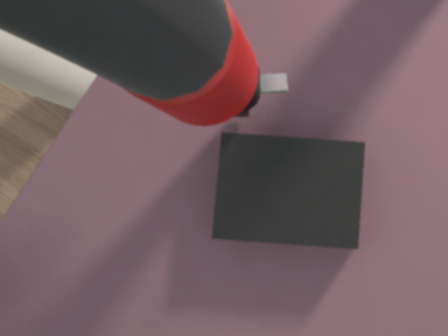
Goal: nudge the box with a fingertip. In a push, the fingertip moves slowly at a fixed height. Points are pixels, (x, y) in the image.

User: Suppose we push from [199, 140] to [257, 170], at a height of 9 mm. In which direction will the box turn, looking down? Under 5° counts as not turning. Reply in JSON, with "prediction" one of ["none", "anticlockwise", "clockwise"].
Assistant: {"prediction": "none"}
